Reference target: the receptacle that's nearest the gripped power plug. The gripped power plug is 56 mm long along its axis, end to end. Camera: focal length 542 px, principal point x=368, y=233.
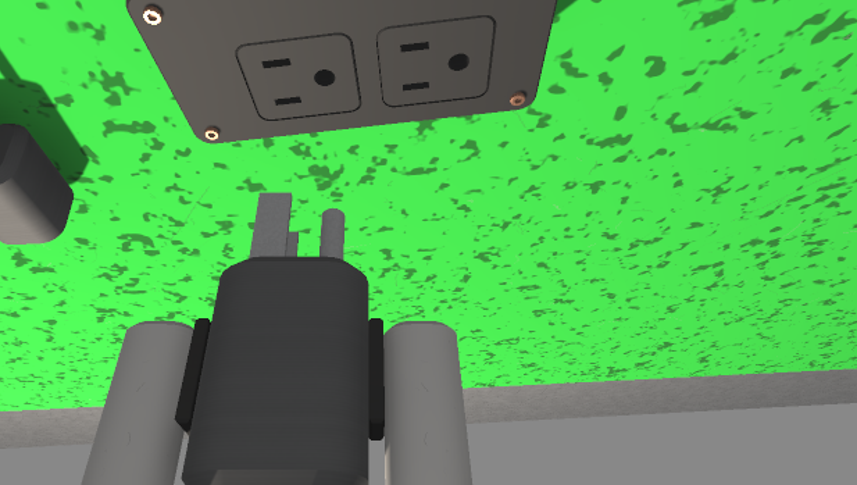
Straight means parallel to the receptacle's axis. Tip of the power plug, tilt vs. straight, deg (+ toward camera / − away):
-4°
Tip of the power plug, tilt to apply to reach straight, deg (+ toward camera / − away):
4°
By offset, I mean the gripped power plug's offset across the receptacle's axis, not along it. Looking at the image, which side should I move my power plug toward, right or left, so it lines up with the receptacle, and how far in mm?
Left, 1 mm
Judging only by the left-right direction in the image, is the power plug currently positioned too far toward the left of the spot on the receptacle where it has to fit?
No
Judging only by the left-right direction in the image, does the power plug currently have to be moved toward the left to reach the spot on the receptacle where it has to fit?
Yes
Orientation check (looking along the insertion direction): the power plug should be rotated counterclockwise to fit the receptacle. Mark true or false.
True
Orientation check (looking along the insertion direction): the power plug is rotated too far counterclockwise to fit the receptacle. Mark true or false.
False
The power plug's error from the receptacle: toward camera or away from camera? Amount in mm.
Toward camera, 4 mm.
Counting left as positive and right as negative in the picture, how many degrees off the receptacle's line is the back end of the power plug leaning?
4°
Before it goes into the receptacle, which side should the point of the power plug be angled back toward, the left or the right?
It should be angled back toward the left.
